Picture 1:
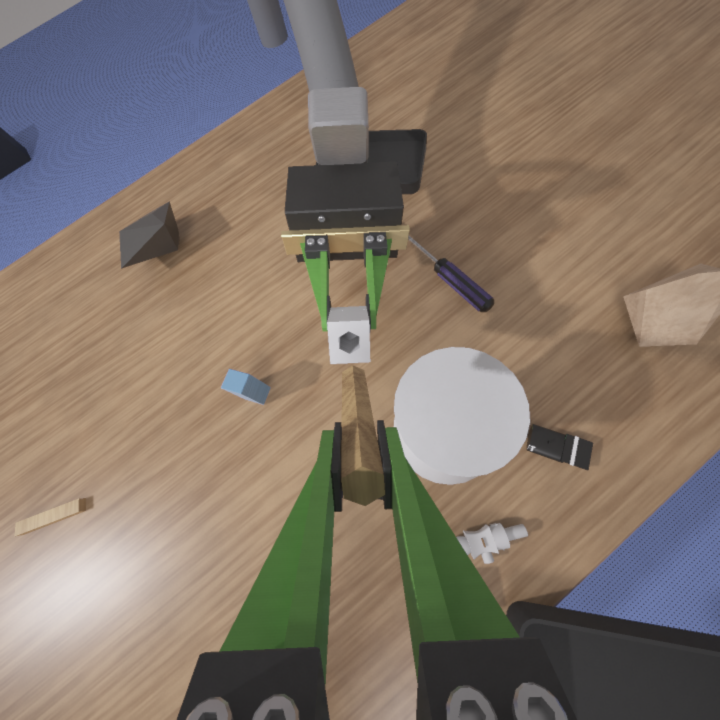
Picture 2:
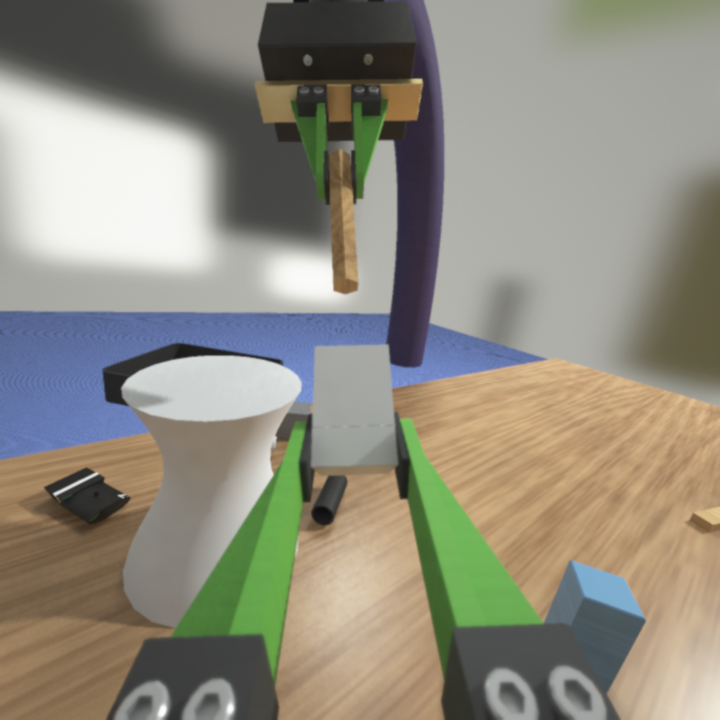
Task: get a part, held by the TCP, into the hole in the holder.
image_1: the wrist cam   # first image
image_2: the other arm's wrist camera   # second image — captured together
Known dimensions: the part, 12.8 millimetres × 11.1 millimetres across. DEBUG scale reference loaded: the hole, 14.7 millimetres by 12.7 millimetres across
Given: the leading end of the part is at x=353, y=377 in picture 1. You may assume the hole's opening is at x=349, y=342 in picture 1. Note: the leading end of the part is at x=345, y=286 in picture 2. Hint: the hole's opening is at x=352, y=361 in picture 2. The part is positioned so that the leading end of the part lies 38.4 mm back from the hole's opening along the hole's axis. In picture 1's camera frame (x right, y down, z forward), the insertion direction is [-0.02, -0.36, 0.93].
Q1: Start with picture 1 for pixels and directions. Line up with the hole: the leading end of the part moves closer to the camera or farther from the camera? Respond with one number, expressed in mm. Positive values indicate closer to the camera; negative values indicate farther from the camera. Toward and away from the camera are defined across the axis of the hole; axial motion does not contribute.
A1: 4.8

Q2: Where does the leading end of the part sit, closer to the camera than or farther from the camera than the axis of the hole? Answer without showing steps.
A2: farther

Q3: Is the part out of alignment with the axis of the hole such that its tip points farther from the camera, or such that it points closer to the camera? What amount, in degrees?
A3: 3.8 deg farther

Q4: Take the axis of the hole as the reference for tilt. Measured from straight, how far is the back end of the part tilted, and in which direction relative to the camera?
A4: 3.8°, toward the camera

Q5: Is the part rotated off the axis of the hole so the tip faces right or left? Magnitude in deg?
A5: 1.3 deg left

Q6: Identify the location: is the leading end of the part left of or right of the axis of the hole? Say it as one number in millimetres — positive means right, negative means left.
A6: 2.3

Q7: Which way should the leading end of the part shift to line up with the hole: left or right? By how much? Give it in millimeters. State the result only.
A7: 2.3 mm left
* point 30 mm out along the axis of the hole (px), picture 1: x=349, y=361
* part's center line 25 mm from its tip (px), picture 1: x=355, y=398
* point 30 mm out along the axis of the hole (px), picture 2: x=350, y=295
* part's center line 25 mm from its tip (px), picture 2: x=343, y=241
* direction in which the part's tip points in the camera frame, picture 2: [0.05, 0.93, -0.37]
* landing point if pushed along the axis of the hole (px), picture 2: x=346, y=367
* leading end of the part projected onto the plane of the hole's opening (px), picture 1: x=353, y=350
